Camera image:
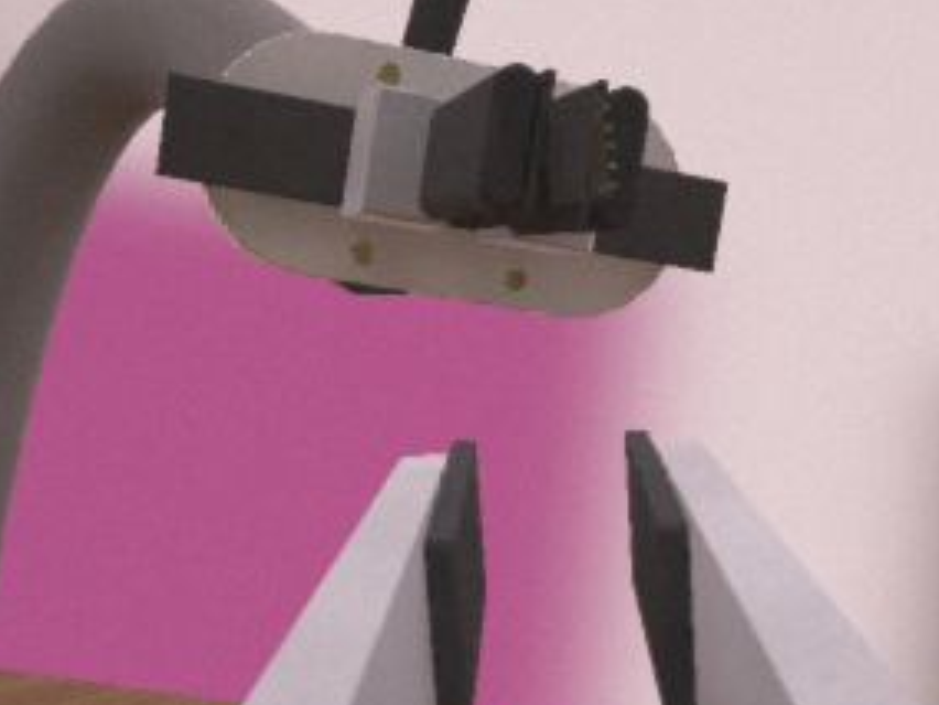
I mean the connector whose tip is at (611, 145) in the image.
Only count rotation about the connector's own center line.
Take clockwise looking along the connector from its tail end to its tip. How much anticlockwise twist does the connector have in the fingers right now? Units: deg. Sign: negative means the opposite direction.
-15
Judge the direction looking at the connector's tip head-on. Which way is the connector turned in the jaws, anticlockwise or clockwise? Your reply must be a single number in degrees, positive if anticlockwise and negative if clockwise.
15
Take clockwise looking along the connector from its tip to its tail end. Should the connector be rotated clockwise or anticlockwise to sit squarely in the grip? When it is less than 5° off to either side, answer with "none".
Clockwise
